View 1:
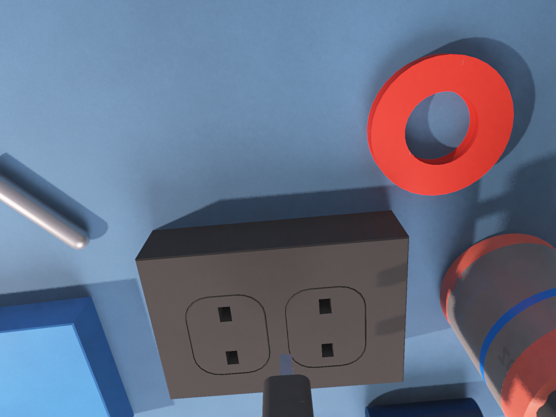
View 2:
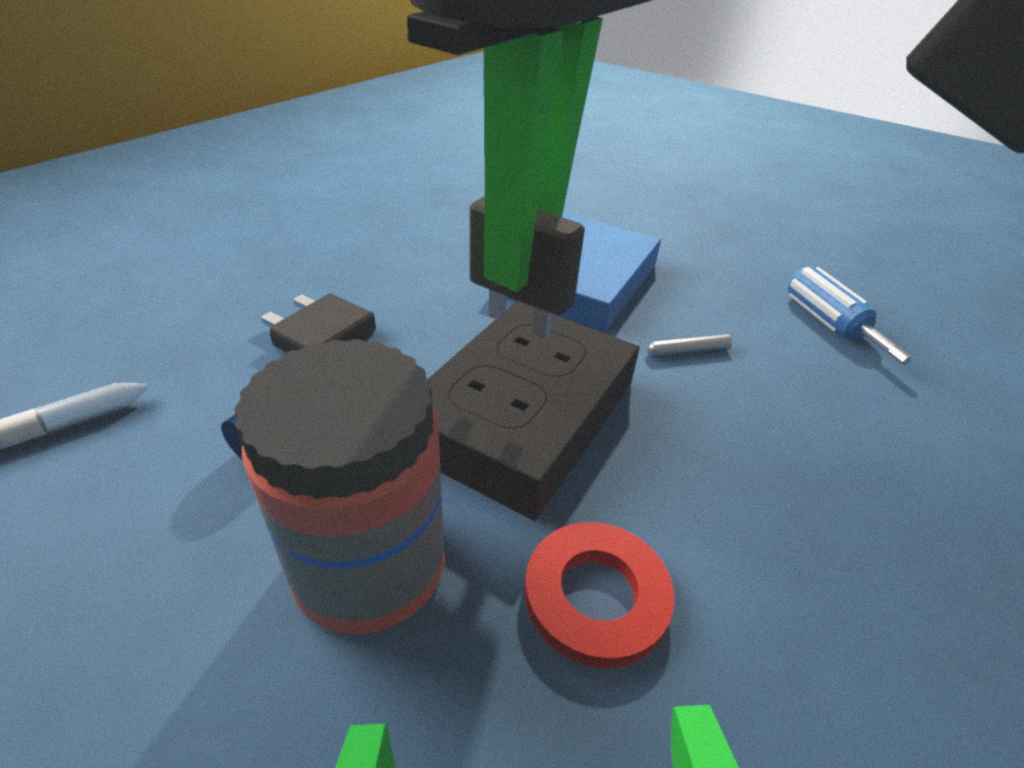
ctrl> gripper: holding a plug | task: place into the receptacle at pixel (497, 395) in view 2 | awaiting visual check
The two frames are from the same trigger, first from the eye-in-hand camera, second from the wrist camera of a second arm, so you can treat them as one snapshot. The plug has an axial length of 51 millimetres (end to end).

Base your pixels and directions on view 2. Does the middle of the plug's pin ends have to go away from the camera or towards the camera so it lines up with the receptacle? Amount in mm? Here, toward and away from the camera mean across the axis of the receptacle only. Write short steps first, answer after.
View 2: tip at x=518, y=326, receptacle at x=497, y=395
View 1: tip at x=288, y=385, receptacle at x=326, y=328
Let g be the gap along the axis, d the offset away from view 2's camera, and s the offset to the right in view 2
s ≈ 7.2 mm
In view 2 it looks 29.5 mm out along the axis: 0.74 g + 0.67 d - 0.01 s = 29.5
In view 1 it looks -16.5 mm across the axis (right is positive): -0.92 d - 0.4 s = -16.5
Solving: g = 26.6 mm, d = 14.8 mm
So: Towards, 14.8 mm
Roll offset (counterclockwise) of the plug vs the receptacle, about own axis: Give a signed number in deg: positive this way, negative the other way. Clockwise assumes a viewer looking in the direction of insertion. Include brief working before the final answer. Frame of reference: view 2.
Across its tip, its midline runs from x=490, y=314 to x=547, y=337
Matched to the receptacle, that would run from x=490, y=315 to x=548, y=337
So it's rolled about 1° clockwise
So: -1
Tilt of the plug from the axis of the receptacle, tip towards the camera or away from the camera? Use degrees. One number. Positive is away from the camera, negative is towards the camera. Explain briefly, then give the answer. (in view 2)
Tip at x=518, y=326
10 mm back along its center line: x=520, y=306
If it were straight, that would be at x=520, y=306
The difference has a component of 0.0 px towards the camera
At about 1.34 px/mm, that's 0.0 / 1.34 = 0.0 mm
Its rear end leans asin(0.0 / 10) = 0° that way
So: 0
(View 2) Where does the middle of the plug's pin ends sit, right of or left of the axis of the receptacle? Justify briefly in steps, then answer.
Tip at x=518, y=326, receptacle at x=497, y=395
Gap along the axis ≈ 26.5 mm
Pushed straight in, it lands at x=515, y=374
Its miss has a component of 16.3 px right
Scale that way ≈ 2.26 px/mm
Offset = 16.3 / 2.26 = 7.2 mm
So: Right
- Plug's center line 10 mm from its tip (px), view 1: x=289, y=409
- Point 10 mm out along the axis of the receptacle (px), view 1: x=329, y=346
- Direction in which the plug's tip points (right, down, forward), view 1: [-0.01, -0.39, 0.92]
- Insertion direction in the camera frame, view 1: [-0.01, -0.39, 0.92]
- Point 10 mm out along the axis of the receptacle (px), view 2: x=498, y=377
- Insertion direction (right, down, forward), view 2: [-0.05, 0.76, 0.65]
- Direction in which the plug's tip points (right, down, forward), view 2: [-0.05, 0.76, 0.65]
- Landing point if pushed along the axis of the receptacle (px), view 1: x=285, y=334
